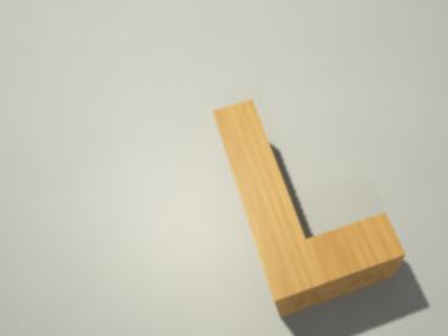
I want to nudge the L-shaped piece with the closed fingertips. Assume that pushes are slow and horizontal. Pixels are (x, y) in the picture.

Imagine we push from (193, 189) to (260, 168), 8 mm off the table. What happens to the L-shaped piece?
It slides, and turns clockwise by about 20° (seen from above).
